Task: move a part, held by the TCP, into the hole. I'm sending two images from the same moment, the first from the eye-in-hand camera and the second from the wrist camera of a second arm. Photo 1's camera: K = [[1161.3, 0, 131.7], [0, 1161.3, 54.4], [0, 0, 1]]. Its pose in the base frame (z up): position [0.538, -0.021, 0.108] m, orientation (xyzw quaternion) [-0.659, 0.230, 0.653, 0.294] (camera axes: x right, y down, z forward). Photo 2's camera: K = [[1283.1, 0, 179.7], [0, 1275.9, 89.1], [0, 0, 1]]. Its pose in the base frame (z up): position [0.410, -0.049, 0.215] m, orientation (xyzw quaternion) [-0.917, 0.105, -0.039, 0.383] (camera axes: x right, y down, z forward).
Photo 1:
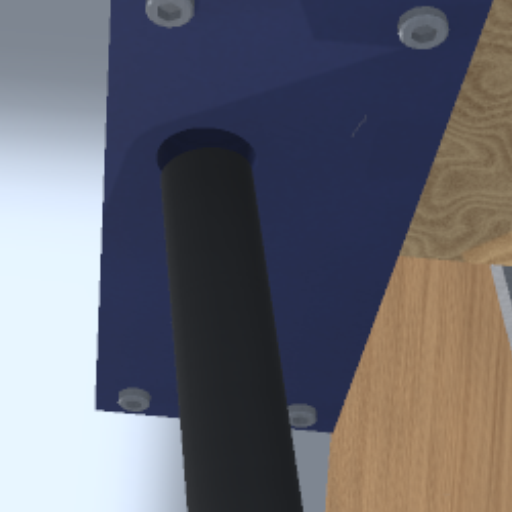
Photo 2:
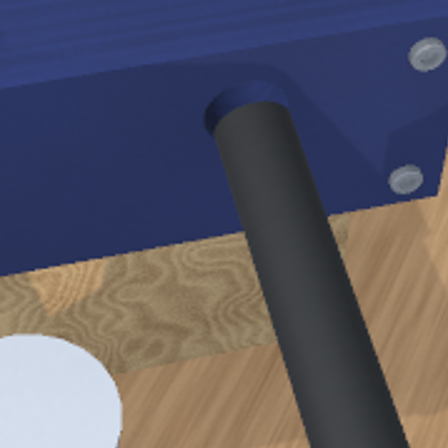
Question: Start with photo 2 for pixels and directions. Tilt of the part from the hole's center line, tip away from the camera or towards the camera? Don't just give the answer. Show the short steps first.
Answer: If it were straight, the part would be seen about 49° from end-on
It's seen about 56° from end-on
Its back end leans 56 - 49 = 7° away from the camera, so its tip points towards the camera
Final answer: Towards
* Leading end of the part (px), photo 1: (206, 176)
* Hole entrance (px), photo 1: (206, 160)
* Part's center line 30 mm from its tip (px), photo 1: (238, 451)
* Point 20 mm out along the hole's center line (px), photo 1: (198, 326)
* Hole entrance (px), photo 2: (245, 112)
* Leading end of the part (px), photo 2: (252, 126)
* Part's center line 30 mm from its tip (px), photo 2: (325, 344)
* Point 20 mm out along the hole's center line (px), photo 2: (291, 236)
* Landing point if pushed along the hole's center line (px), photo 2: (247, 112)
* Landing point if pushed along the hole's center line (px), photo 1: (207, 158)
